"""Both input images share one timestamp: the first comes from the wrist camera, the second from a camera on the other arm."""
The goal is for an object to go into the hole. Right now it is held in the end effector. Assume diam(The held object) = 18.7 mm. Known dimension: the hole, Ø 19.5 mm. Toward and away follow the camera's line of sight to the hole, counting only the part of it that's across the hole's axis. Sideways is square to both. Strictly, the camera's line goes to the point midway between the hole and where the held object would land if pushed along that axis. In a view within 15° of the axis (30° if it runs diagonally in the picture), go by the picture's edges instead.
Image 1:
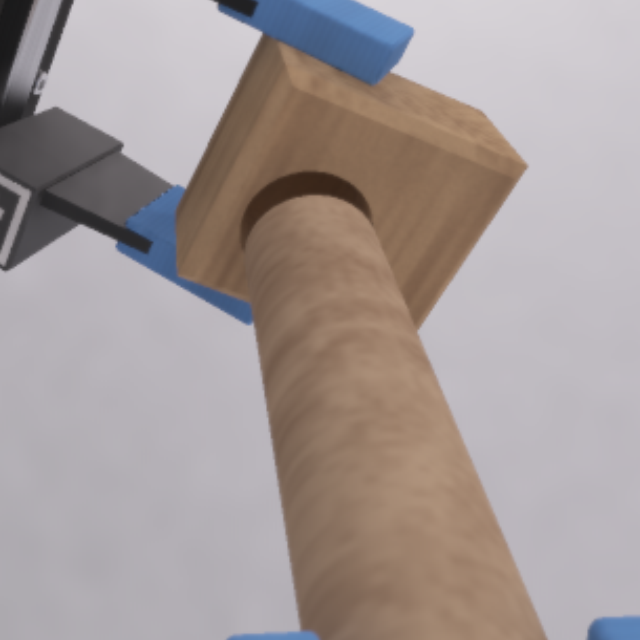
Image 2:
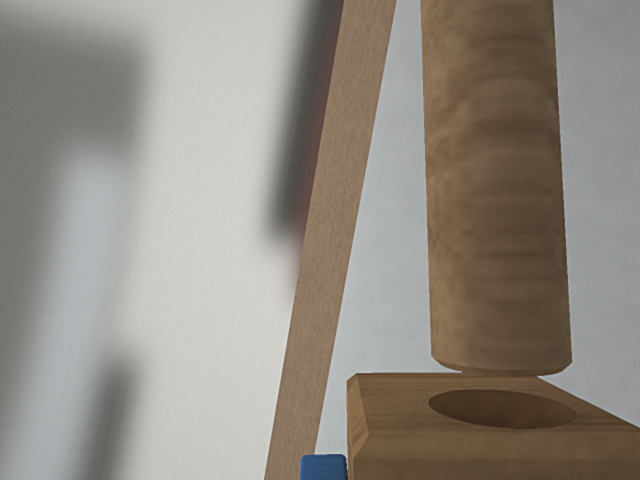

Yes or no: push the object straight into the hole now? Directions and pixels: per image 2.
Yes. It's lined up and straight, so slide it straight in.

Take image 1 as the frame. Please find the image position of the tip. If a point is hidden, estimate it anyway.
(309, 251)

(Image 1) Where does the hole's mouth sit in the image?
(306, 231)

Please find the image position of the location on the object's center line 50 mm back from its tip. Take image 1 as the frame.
(382, 511)

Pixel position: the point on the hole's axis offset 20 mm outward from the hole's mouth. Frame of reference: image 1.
(327, 305)

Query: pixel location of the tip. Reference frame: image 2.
(498, 363)

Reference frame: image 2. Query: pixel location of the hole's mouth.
(498, 406)

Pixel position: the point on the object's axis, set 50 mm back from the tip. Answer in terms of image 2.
(484, 27)

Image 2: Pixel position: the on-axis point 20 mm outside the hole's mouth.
(492, 265)

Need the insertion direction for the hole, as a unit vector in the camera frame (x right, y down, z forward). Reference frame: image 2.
[0.01, 1.00, -0.08]

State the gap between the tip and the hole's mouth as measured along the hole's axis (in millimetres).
6.0 mm

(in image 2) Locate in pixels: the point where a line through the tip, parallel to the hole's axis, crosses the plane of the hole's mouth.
(500, 406)

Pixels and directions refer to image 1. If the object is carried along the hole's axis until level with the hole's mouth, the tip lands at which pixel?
(303, 231)
